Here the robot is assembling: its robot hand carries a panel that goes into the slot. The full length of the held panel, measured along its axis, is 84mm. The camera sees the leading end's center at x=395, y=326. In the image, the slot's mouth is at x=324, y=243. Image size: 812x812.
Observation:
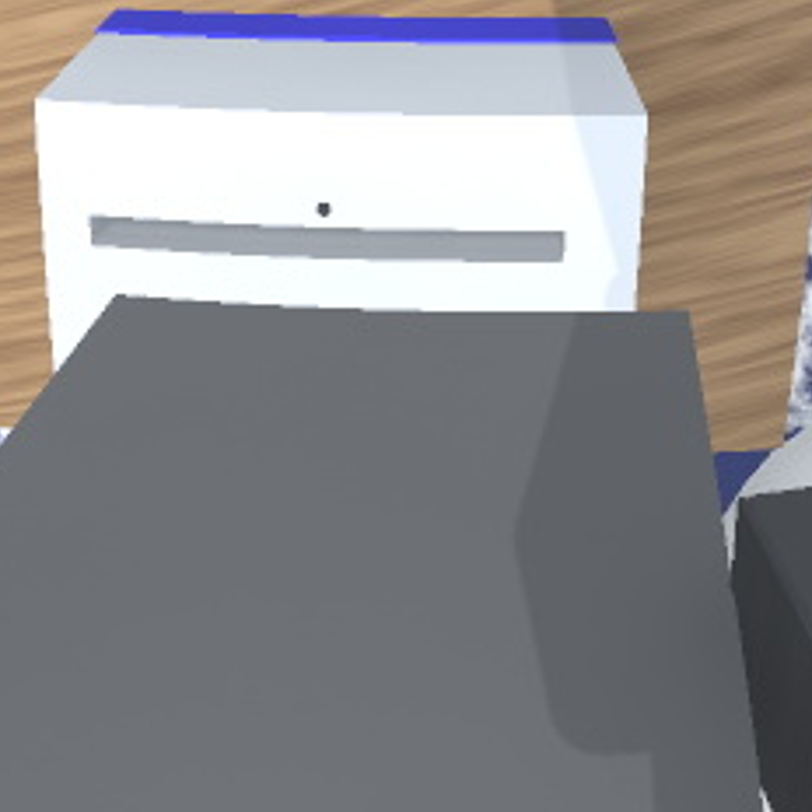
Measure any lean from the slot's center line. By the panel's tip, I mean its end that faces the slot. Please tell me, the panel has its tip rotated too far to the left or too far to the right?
Too far to the right.
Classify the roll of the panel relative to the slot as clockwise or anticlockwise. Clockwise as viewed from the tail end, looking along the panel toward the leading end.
anticlockwise
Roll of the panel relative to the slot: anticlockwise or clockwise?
anticlockwise
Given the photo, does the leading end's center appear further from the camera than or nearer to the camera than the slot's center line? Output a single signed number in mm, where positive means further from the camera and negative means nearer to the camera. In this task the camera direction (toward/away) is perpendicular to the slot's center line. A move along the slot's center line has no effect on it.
-6.0
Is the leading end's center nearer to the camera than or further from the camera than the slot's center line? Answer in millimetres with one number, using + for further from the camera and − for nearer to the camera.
-6.0
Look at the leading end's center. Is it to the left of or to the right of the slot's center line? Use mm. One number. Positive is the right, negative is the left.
10.2
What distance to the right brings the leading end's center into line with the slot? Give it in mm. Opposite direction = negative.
-10.2
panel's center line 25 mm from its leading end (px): x=362, y=440
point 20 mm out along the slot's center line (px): x=310, y=307
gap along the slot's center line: 33.2 mm
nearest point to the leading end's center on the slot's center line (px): x=299, y=357
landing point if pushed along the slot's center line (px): x=403, y=214
